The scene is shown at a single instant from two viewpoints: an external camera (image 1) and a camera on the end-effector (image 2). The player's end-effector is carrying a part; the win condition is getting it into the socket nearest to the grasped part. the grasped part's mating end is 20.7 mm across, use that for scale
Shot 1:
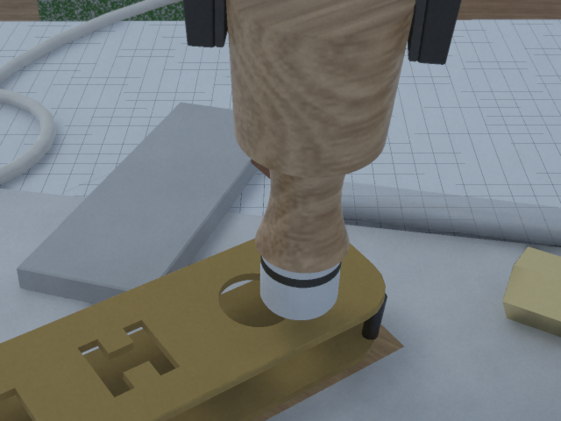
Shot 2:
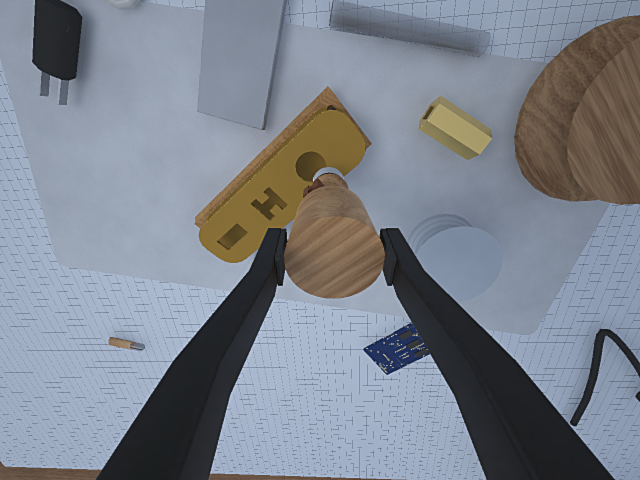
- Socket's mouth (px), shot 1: (256, 299)
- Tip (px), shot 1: (298, 293)
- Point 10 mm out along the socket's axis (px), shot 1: (259, 273)
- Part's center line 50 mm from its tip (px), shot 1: (309, 139)
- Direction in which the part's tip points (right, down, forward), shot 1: [-0.04, 0.77, 0.64]
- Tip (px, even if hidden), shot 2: (328, 182)
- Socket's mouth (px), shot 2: (310, 167)
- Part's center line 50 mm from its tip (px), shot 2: (331, 216)
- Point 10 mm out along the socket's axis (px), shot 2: (311, 172)
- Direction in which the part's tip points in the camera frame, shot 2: [0.00, -0.53, 0.85]
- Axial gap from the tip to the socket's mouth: 10.9 mm
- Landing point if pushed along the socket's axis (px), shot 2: (327, 176)
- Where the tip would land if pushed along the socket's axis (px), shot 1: (293, 321)
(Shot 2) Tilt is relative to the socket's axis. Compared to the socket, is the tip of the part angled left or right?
Right.
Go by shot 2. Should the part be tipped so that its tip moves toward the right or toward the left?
Its tip should move toward the left.
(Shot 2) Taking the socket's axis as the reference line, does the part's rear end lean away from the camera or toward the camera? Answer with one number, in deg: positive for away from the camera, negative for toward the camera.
-0.7
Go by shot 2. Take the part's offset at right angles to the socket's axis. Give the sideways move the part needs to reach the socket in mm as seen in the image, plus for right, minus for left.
-9.6 mm
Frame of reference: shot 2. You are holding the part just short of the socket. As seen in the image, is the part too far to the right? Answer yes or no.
Yes
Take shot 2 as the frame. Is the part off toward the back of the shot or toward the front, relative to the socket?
Toward the back
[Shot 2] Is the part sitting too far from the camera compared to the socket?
Yes
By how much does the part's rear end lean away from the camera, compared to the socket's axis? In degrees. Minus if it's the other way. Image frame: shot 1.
-0.1
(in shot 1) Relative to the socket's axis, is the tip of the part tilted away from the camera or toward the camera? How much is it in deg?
Away, 0.1°
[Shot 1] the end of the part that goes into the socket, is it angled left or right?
right
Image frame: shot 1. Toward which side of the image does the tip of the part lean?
Right
